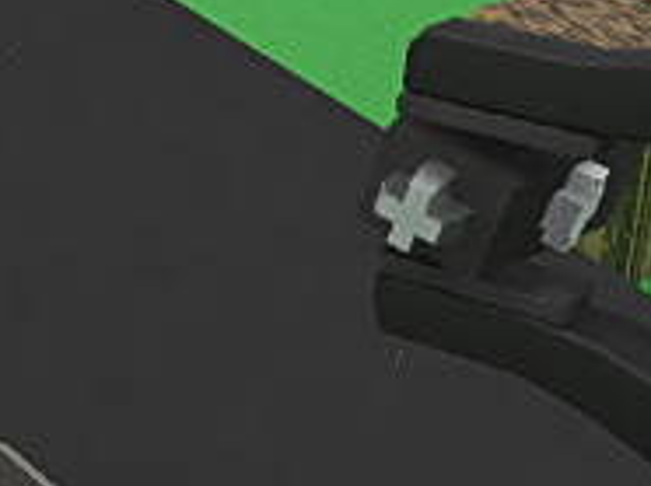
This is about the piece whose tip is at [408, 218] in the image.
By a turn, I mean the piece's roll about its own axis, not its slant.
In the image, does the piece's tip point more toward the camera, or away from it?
Toward

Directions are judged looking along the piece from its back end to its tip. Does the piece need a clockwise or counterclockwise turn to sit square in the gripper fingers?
Clockwise
